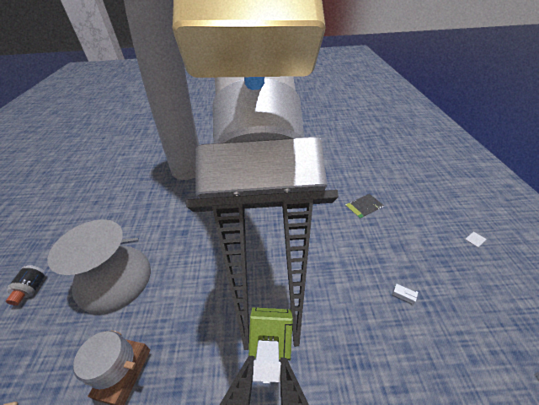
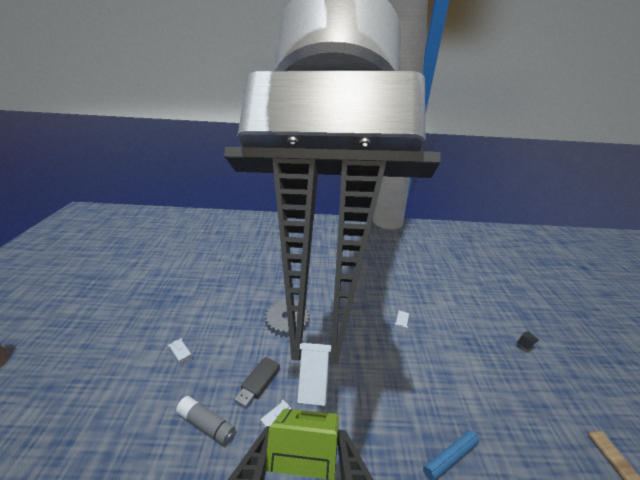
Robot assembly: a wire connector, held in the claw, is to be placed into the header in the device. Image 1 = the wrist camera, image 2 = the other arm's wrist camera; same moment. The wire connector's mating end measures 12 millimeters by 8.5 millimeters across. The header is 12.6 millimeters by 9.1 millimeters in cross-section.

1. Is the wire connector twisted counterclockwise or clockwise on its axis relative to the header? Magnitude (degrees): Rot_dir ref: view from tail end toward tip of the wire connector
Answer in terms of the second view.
0 deg

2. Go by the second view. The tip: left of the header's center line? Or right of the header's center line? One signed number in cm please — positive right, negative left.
0.00

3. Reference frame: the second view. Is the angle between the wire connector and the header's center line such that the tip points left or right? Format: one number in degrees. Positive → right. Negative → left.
0

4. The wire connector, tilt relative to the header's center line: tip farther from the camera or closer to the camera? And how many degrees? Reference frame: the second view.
0 deg

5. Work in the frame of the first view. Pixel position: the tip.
(267, 348)

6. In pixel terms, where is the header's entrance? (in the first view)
(268, 343)

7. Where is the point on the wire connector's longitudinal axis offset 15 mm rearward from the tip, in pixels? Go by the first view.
(267, 362)

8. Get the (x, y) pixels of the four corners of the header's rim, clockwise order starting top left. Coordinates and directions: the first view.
(258, 335), (278, 336), (278, 351), (257, 350)

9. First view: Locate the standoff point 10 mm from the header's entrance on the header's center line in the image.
(267, 351)

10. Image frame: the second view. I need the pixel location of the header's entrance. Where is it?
(311, 417)

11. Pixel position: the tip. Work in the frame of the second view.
(312, 402)

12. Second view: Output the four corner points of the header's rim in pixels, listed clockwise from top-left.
(298, 412), (326, 415), (324, 421), (294, 418)

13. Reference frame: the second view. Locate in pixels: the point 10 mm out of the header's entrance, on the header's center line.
(312, 391)

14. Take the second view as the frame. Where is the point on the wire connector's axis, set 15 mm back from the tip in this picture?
(314, 365)

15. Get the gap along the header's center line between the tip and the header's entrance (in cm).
0.57

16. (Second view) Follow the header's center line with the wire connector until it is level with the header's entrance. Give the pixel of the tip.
(311, 417)

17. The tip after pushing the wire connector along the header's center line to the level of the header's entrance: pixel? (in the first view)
(268, 343)
